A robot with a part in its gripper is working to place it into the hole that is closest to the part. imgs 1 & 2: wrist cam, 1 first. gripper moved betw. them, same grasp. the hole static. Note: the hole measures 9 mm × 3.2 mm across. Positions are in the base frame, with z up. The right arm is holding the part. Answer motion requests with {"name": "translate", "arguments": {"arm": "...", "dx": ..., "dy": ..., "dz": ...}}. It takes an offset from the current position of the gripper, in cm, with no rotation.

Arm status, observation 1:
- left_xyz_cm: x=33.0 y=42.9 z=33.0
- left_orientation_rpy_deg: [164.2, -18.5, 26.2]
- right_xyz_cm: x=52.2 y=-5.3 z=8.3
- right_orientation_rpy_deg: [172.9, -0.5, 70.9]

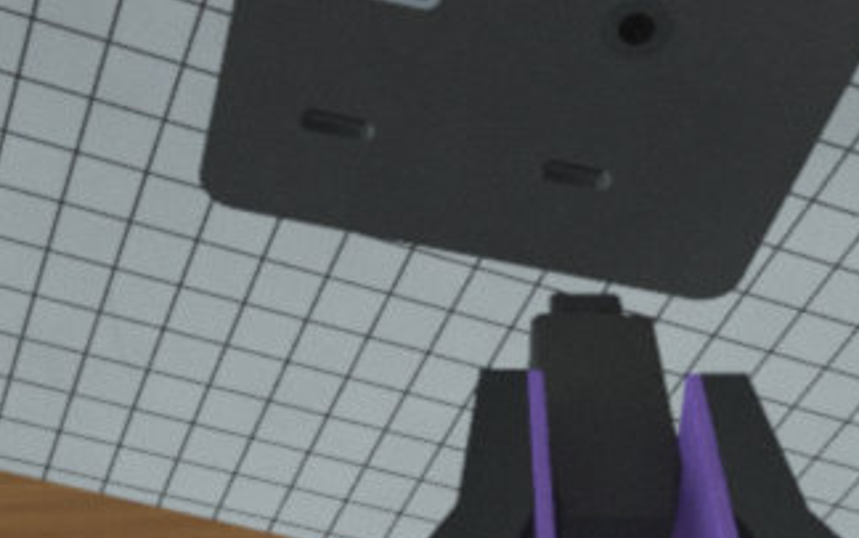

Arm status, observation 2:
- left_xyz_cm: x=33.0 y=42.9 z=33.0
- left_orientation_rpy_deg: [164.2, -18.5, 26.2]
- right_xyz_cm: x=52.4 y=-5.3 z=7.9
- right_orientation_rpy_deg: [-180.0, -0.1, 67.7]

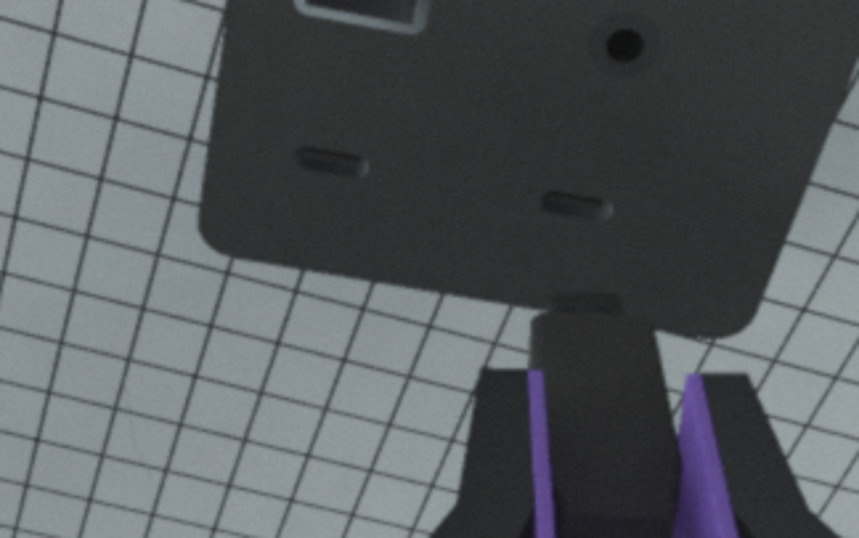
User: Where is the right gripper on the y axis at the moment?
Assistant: -5.3 cm
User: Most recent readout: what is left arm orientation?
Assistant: [164.2, -18.5, 26.2]
